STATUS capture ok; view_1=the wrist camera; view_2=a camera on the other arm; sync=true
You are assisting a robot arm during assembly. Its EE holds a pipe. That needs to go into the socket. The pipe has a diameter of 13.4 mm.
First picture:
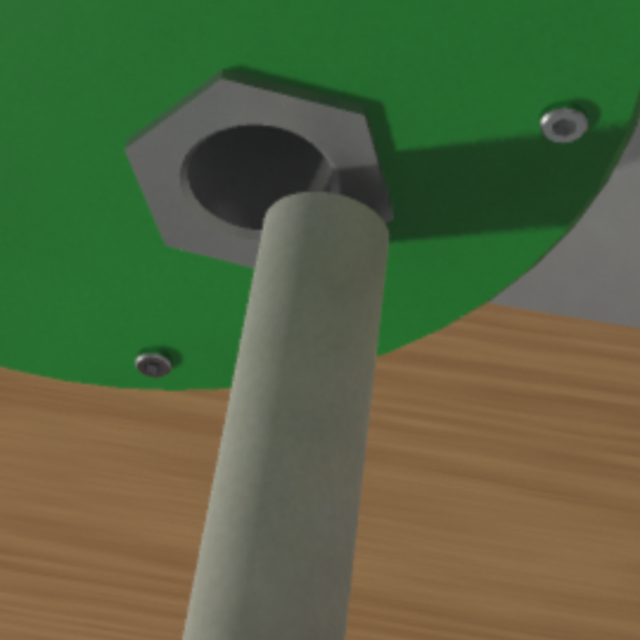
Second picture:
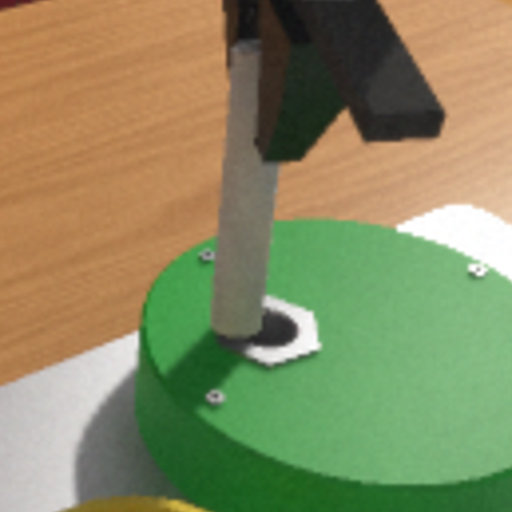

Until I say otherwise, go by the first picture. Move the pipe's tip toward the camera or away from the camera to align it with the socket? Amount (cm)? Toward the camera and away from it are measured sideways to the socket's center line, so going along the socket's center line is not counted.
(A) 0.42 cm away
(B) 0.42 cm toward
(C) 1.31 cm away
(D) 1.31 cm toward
B
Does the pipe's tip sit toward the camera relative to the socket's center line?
no
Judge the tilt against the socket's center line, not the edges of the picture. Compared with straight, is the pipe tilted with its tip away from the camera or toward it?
It's tilted with its tip toward the camera.
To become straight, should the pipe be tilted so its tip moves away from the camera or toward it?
It should be tilted so its tip moves away from the camera.
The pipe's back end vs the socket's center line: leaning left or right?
left
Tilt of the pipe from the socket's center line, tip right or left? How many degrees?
right, 5.0°
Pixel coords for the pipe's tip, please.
(326, 231)
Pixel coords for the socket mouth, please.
(259, 184)
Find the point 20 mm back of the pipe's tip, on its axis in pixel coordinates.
(300, 396)
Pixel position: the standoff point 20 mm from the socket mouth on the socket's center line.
(245, 330)
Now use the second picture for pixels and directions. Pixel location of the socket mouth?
(265, 327)
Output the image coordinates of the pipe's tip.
(235, 324)
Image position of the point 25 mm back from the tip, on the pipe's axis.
(244, 237)
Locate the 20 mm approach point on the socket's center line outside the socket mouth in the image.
(277, 265)
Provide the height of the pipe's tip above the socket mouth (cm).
0.21 cm
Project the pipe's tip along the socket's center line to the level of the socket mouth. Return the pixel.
(234, 330)
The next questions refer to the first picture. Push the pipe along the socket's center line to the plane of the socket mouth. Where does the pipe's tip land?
(326, 217)
